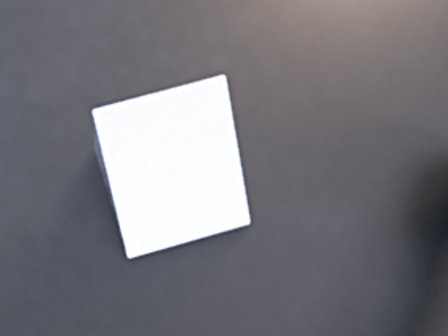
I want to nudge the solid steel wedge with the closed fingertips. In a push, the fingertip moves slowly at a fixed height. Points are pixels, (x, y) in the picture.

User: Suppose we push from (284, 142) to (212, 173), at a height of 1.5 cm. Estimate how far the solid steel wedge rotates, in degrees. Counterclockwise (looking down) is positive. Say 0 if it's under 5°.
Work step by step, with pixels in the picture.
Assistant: In the picture, it goes mostly left.
The center of mass is at (167, 159).
The push's line passes below the center of mass.
Pushing left, below the center of mass, turns it clockwise.
Answer: -15
